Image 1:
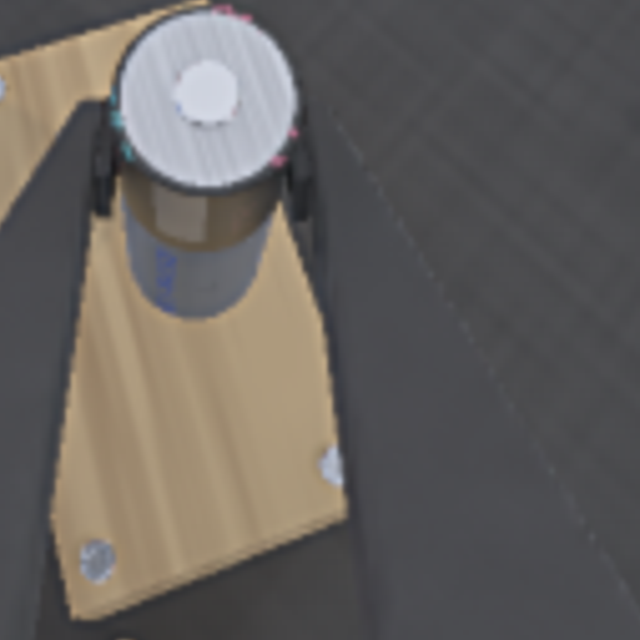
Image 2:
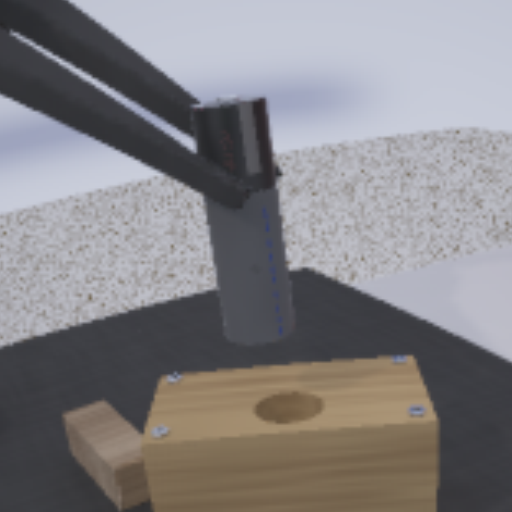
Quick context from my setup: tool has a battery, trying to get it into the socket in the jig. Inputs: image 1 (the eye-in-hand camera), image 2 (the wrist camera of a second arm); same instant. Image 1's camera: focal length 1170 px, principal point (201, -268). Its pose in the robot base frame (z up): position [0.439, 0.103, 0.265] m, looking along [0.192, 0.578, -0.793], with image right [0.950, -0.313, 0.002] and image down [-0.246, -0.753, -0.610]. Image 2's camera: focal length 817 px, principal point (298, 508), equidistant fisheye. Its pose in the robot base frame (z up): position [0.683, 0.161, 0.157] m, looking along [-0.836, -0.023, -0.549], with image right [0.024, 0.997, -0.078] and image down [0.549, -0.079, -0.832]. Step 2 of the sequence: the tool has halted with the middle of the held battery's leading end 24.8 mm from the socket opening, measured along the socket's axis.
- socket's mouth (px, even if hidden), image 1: (195, 242)
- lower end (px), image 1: (194, 246)
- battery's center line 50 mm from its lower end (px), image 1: (202, 150)
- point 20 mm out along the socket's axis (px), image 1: (194, 210)
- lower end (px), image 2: (260, 332)
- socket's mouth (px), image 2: (289, 407)
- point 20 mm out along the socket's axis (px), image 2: (283, 347)
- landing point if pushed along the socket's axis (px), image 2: (268, 405)
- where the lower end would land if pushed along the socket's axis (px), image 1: (194, 283)
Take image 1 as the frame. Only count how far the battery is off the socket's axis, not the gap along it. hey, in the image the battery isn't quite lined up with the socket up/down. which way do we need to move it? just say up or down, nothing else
up
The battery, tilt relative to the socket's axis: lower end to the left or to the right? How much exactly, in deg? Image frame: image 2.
right, 1.9 deg
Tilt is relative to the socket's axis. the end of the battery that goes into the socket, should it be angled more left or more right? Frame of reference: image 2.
left
